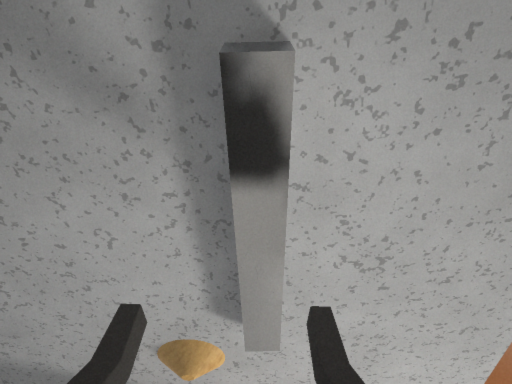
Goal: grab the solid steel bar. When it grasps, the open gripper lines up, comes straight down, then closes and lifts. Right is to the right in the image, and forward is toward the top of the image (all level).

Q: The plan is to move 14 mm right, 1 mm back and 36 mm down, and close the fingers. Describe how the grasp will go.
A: It's held firmly, and lifts cleanly.

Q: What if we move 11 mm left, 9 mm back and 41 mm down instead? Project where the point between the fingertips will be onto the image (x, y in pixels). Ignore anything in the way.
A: (213, 251)

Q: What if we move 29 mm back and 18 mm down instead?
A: (233, 313)
